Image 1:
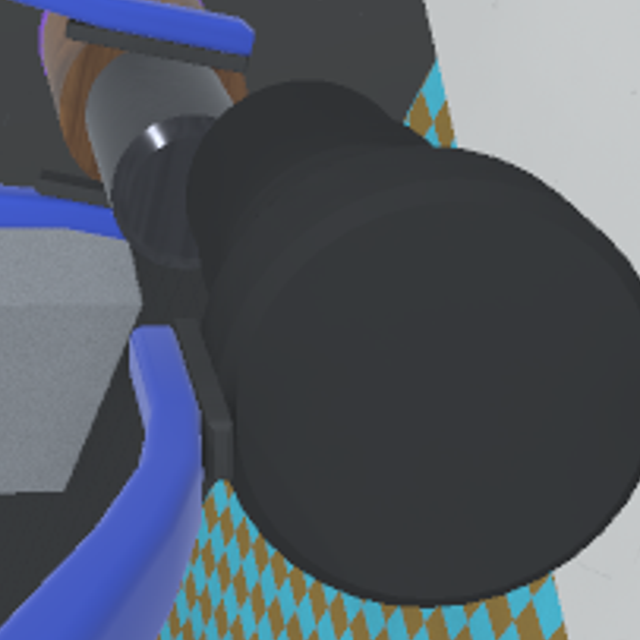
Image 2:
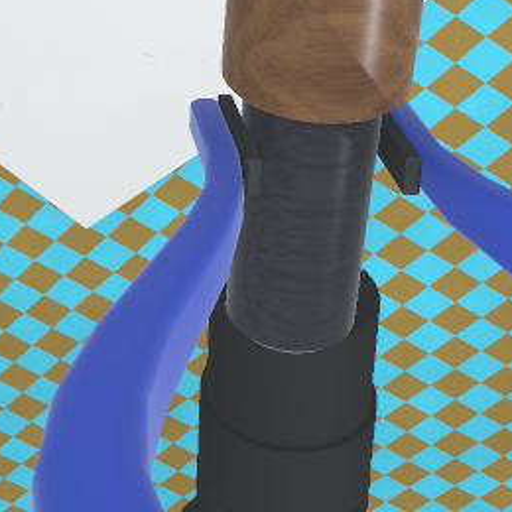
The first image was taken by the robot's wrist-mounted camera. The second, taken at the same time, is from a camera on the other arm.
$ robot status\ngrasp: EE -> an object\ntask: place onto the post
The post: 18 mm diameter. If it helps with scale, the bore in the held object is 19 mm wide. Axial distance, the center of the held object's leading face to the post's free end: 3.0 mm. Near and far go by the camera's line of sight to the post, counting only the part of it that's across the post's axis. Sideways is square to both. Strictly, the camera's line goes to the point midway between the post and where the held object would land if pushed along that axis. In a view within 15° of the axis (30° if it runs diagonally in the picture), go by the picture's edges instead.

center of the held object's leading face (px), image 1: (300, 193)
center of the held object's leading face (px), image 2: (294, 290)
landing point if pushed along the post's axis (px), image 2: (296, 273)
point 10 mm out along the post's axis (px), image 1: (205, 224)
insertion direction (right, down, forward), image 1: [-0.04, -0.33, 0.94]
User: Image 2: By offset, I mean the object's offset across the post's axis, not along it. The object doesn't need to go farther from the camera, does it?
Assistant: No, it doesn't.
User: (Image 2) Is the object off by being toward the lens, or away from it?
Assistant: Away from the lens, 11.5 mm.
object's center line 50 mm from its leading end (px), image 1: (398, 335)
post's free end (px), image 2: (288, 321)
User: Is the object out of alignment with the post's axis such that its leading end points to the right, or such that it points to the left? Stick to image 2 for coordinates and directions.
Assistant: left
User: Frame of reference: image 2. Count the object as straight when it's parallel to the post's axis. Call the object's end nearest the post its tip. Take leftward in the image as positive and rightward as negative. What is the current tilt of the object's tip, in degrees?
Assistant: 2°
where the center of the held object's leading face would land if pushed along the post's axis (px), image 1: (296, 185)
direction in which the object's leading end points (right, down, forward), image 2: [-0.03, -0.89, -0.45]
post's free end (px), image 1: (193, 198)
